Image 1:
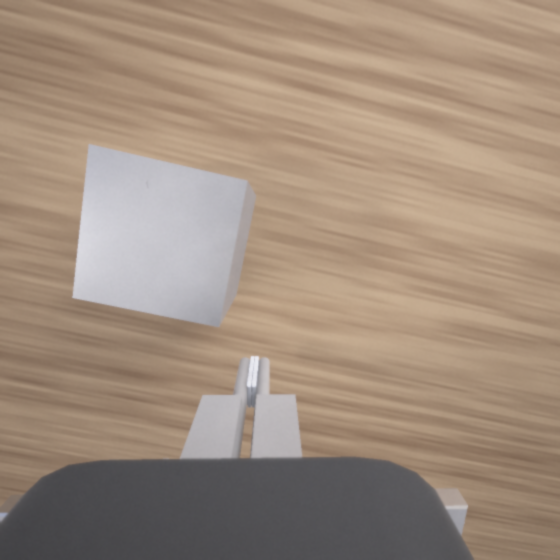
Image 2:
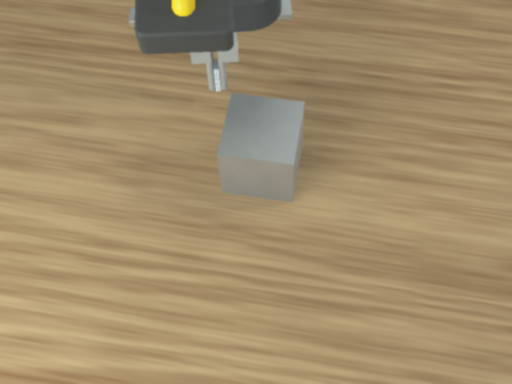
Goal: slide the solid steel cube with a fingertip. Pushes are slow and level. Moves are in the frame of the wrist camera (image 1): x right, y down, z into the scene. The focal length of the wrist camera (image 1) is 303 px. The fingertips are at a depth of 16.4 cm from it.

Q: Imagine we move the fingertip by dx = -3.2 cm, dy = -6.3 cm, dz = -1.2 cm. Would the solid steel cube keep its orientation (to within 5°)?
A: No.

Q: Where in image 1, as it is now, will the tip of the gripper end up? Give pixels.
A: (189, 246)
